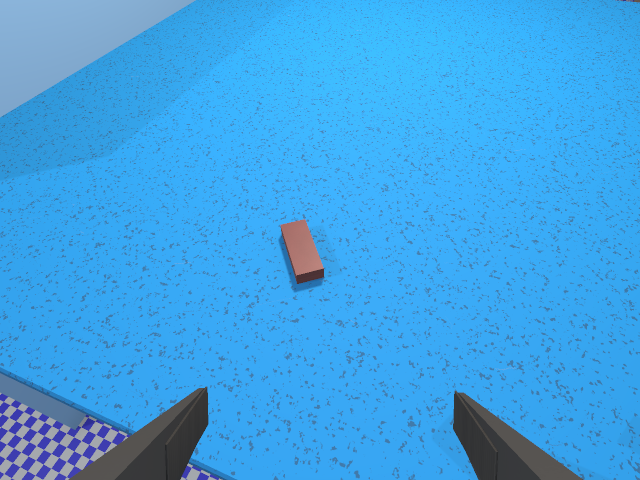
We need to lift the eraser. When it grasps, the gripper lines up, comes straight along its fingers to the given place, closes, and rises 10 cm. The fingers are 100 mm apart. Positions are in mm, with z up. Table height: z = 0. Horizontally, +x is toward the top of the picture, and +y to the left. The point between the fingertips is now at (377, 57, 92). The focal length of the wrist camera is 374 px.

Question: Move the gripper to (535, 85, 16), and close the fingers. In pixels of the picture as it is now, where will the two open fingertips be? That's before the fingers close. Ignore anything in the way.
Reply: (233, 236) and (352, 237)

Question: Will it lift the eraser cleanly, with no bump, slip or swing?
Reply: Yes

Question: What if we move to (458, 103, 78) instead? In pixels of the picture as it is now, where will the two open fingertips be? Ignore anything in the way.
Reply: (162, 267) and (333, 268)
